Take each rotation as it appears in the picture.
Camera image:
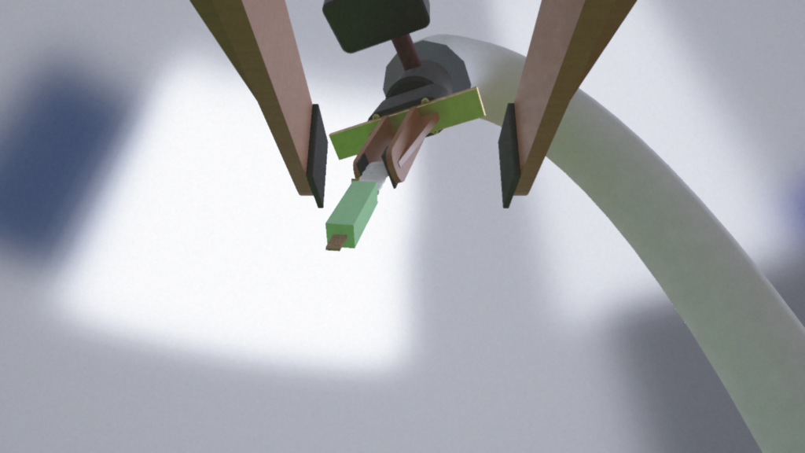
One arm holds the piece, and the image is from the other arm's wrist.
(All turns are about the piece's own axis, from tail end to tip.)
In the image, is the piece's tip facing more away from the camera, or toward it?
toward
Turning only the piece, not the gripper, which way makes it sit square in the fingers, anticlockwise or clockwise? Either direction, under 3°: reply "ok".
anticlockwise
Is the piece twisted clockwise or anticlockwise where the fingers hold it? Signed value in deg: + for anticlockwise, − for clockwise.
-19
